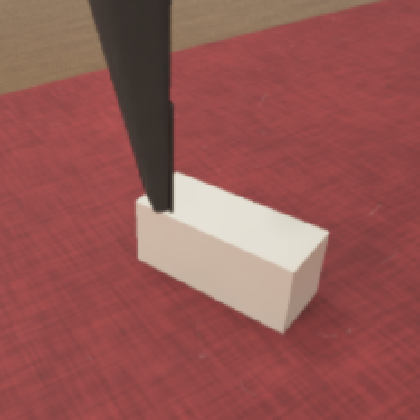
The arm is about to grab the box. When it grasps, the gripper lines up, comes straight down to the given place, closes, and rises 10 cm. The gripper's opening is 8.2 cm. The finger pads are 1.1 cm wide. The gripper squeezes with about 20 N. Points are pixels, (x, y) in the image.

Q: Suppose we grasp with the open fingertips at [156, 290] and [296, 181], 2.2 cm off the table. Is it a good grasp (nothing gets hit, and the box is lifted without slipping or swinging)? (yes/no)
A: yes
